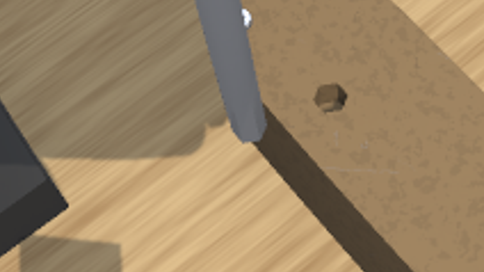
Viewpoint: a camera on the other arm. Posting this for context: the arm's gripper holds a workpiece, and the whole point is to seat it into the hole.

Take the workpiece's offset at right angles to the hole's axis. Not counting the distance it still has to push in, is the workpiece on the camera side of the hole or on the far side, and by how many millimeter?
On the camera side, 5.5 mm.
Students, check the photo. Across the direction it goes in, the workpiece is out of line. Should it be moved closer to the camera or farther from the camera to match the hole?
Farther
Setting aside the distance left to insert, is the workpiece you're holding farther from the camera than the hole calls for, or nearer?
Nearer
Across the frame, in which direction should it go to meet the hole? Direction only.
right
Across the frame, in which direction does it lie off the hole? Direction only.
left
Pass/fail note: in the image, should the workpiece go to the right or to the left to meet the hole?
To the right
